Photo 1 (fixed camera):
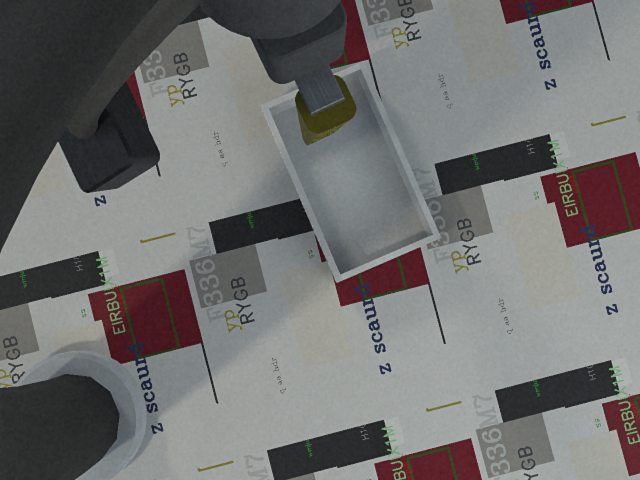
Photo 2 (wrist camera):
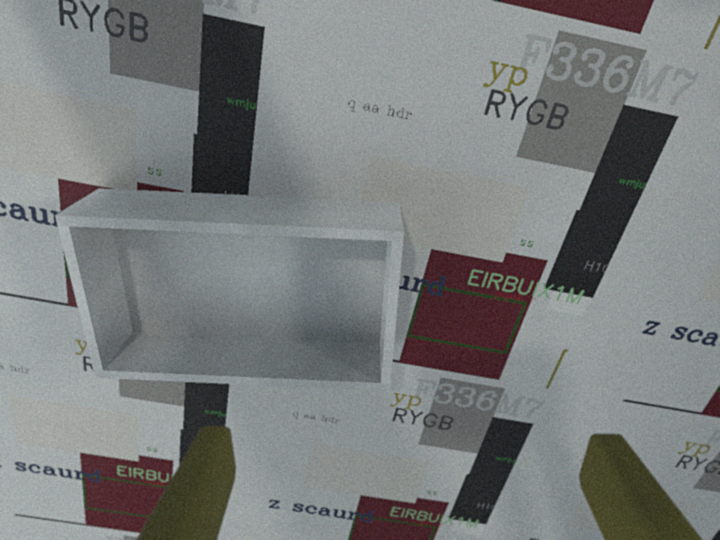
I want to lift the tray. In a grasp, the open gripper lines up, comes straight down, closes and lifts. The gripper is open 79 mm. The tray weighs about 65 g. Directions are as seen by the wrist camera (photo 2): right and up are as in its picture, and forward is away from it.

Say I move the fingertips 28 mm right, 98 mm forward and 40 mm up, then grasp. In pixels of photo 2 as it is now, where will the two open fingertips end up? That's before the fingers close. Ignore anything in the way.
[357, 271] and [545, 273]

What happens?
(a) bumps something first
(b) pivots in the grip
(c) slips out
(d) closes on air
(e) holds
e
